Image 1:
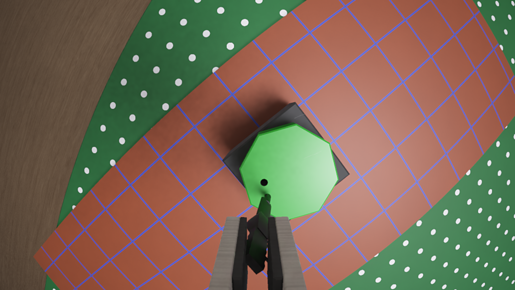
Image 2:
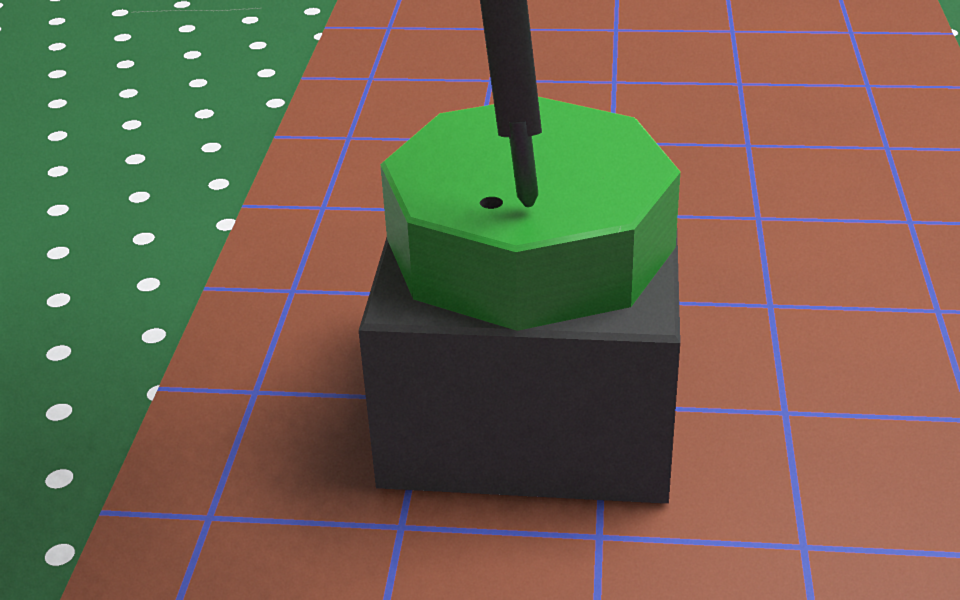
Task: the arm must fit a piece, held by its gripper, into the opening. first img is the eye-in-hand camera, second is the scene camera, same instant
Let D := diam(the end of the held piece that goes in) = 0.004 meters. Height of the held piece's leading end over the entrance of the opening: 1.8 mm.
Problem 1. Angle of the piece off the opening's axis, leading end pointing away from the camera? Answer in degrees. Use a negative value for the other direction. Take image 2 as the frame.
0

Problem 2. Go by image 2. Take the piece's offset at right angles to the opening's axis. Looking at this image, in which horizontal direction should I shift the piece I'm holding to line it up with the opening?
To the left.

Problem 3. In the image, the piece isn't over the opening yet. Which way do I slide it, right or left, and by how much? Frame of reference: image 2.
Left, 6.8 mm

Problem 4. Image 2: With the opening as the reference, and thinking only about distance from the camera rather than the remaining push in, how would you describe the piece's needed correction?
Further from the camera

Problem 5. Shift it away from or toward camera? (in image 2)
Away

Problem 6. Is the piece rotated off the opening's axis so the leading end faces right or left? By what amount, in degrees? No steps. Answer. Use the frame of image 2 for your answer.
Right, 5 degrees

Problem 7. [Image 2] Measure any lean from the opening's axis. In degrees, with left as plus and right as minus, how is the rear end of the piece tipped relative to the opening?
+5°
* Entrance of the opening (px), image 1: (264, 182)
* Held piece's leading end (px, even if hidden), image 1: (267, 196)
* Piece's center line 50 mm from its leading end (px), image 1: (261, 225)
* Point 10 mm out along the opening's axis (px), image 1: (264, 187)
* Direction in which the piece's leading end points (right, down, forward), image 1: [0.09, -0.05, 0.99]
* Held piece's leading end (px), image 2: (528, 204)
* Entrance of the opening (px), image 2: (491, 202)
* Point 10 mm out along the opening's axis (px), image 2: (489, 155)
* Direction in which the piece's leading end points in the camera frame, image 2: [0.13, 0.81, 0.57]
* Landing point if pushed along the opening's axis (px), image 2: (529, 212)
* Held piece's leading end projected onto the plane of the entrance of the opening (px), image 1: (267, 195)

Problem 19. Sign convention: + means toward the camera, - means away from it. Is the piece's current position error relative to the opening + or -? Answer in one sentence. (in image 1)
The error is -.
